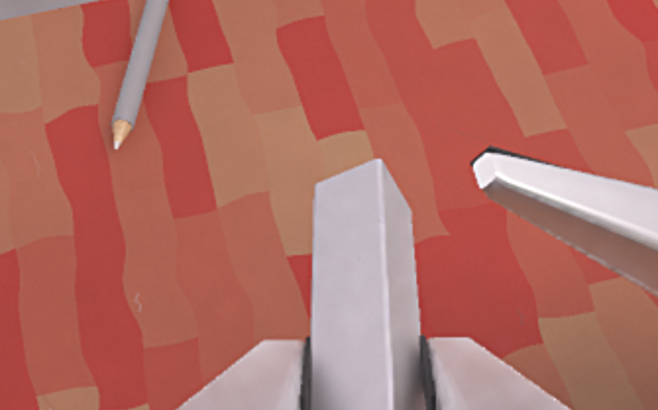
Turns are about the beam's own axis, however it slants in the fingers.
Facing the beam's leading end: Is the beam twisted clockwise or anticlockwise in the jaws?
clockwise
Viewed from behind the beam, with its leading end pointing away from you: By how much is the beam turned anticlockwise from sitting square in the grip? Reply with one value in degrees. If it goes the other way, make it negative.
+25
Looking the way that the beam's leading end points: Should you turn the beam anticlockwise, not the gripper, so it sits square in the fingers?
no
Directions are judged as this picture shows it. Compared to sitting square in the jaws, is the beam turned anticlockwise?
yes
